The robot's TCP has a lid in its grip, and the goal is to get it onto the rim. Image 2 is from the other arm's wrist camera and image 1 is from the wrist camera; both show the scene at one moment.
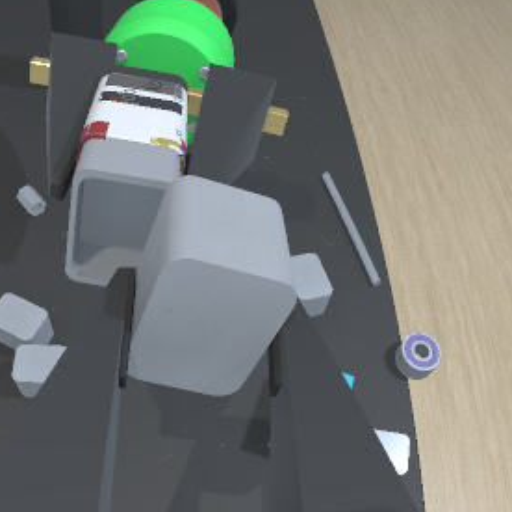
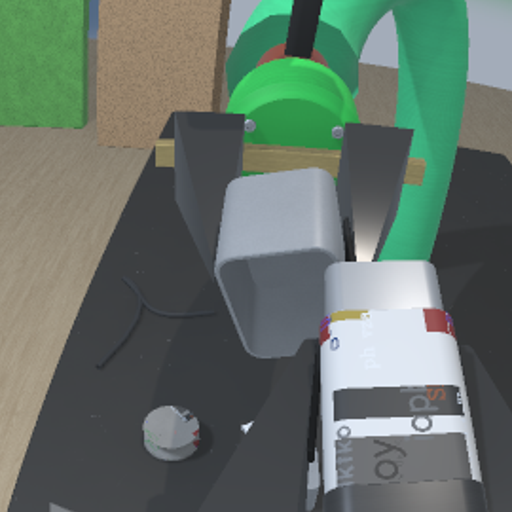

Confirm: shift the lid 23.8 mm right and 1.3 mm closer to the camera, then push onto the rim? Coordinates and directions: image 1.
Not yet. That move goes the wrong way. Turn the lid 7.2° counterclockwise, as seen from its rear end. Shift the lid 23.8 mm left and 1.3 mm closer to the camera. Then slide it straight on.
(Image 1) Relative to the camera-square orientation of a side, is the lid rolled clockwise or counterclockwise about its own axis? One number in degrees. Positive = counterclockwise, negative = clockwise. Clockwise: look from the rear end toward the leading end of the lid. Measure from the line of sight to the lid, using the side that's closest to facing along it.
-19.9
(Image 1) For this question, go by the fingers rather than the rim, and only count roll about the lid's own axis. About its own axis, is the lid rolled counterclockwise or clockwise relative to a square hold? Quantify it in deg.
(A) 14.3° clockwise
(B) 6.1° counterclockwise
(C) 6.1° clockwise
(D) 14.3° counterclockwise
A
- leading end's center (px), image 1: [204, 248]
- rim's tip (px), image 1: [118, 235]
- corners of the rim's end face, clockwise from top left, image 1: [73, 166], [181, 184], [156, 294], [64, 279]
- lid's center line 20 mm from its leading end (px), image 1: [204, 301]
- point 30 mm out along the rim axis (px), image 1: [104, 316]
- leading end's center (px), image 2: [287, 309]
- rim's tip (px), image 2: [376, 313]
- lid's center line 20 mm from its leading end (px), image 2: [288, 255]
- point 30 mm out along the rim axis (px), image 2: [368, 235]
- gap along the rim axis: 1.0 mm
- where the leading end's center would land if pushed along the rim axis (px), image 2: [287, 312]
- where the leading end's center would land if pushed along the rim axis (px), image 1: [204, 246]
